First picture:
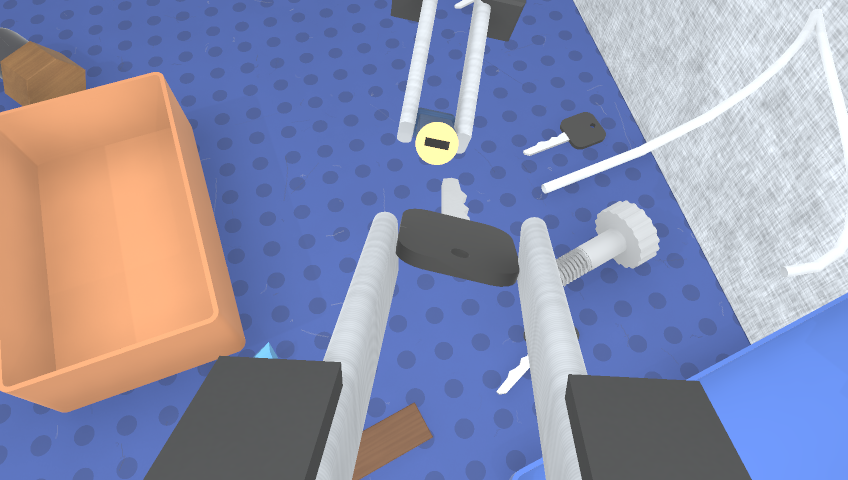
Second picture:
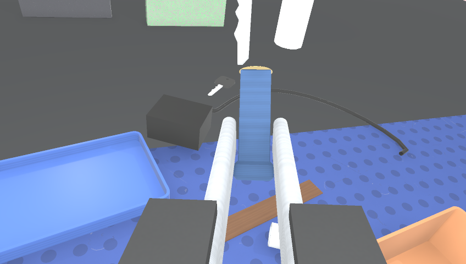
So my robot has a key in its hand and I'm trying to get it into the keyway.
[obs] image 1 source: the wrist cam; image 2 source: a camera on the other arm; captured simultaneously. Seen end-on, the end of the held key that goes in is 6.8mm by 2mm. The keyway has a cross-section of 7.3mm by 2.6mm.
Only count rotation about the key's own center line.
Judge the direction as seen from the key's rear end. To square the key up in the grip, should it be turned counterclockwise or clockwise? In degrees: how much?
13 degrees counterclockwise

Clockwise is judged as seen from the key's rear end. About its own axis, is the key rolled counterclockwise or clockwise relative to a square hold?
Clockwise

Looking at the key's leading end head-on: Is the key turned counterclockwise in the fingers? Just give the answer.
Yes
